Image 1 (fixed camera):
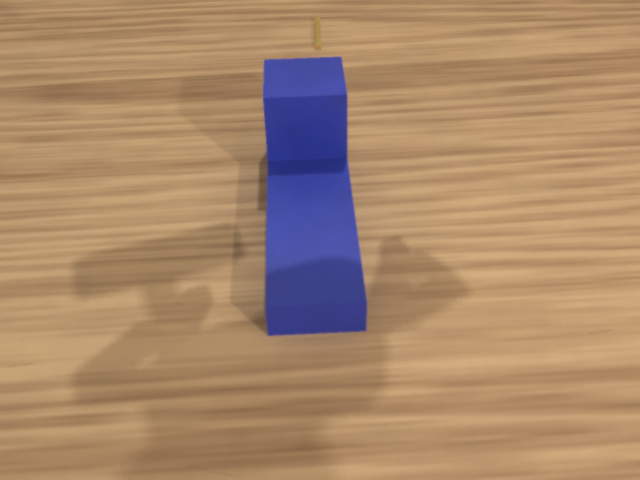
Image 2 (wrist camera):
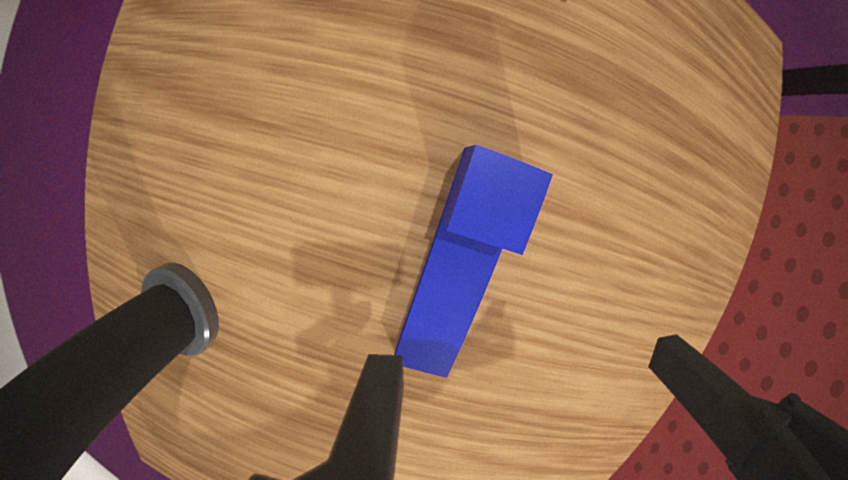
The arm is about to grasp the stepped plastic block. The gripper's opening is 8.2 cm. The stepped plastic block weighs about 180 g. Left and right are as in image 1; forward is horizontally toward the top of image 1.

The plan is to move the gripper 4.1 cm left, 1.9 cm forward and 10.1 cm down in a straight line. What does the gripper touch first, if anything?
The stepped plastic block
